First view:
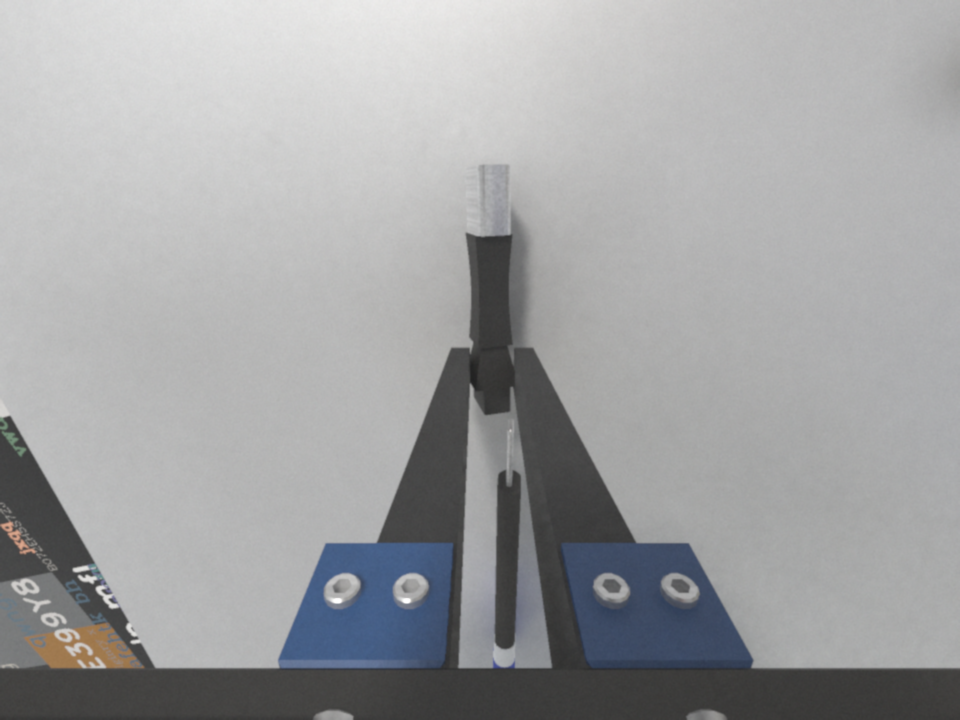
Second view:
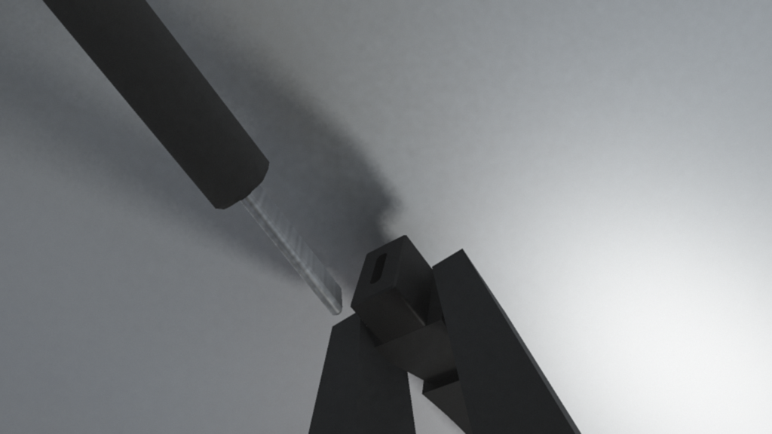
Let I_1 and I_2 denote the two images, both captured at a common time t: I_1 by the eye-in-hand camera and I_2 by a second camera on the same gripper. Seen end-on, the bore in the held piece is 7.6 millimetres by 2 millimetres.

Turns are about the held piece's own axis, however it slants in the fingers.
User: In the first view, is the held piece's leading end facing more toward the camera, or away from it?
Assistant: Away
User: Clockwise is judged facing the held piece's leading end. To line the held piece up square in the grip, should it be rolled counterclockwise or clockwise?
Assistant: Counterclockwise
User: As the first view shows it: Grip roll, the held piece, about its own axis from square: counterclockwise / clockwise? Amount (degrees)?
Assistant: Counterclockwise, 15°
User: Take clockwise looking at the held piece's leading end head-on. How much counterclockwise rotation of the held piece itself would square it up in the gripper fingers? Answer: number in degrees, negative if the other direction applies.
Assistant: 15
